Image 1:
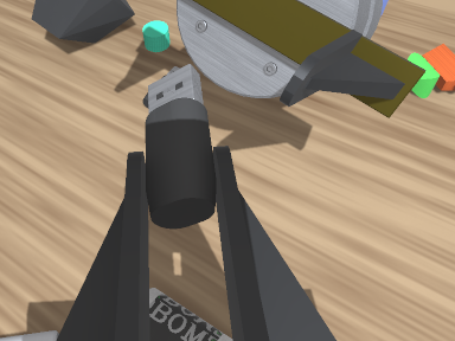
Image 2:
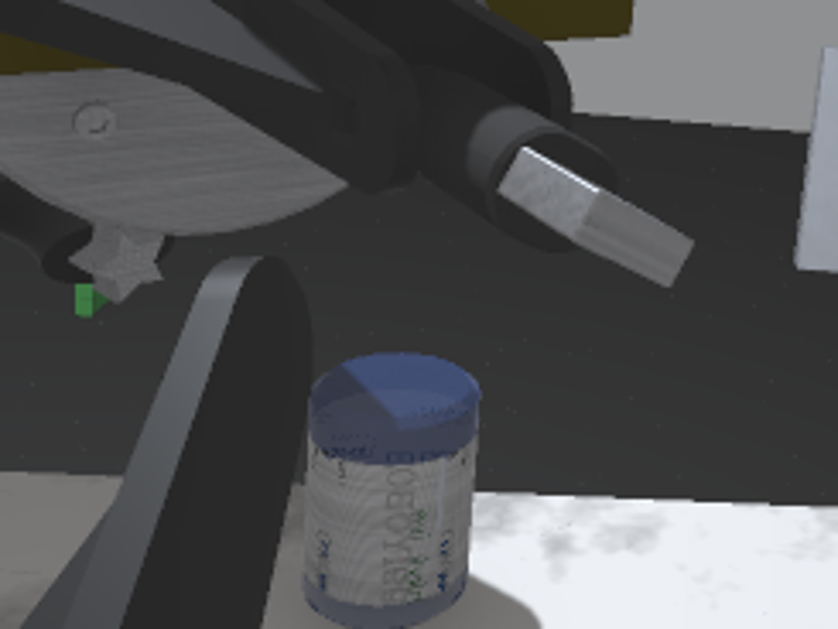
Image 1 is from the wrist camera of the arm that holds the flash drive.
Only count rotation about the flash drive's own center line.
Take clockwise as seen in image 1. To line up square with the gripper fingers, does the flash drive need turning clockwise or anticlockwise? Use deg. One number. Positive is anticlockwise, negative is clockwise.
-31
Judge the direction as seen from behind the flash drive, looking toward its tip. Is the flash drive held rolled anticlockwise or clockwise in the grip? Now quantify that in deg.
Anticlockwise, 31°
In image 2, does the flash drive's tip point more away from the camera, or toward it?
Toward
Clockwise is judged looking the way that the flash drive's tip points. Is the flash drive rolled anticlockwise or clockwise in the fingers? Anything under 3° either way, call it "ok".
Anticlockwise
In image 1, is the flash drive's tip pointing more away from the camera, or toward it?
Away
